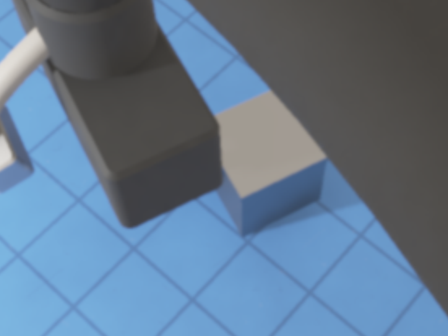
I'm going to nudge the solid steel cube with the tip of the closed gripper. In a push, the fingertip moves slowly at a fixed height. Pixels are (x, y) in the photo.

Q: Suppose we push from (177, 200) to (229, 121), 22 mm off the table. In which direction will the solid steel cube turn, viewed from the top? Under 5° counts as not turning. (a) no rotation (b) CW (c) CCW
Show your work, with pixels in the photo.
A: In the photo, it goes mostly up.
The center of mass is at (261, 162). Projected to the push's height, it's at (260, 168).
The push's line passes left of the center of mass.
Pushing up, left of the center of mass, turns it clockwise.
Answer: b
